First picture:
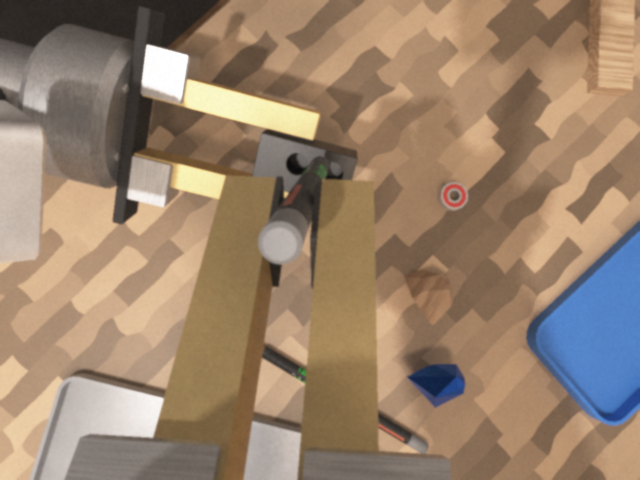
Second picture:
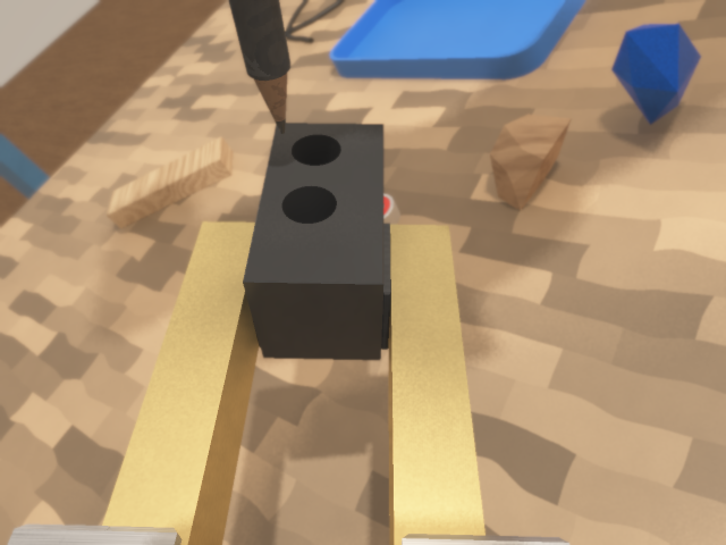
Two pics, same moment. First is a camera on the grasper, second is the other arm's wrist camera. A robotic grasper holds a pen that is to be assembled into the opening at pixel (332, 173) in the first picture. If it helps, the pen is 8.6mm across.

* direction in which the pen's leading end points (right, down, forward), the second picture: [0.07, 0.62, 0.78]
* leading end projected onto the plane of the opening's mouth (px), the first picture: (322, 159)
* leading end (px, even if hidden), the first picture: (321, 162)
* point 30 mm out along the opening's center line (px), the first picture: (330, 186)
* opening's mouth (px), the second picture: (316, 149)
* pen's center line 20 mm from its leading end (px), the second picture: (263, 42)
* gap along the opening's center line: 9.4 mm
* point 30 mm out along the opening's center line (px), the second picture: (305, 21)
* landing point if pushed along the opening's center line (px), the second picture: (287, 167)
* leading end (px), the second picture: (282, 132)
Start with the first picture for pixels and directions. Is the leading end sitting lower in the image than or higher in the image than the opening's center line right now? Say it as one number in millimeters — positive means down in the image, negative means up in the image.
-7.3
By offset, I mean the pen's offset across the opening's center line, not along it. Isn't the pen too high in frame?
Yes
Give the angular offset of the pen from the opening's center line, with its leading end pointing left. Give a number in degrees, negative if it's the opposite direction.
0
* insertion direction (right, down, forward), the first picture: [0.05, -0.32, 0.95]
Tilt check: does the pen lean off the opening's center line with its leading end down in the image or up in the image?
down
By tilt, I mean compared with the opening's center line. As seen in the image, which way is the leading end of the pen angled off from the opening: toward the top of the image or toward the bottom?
bottom
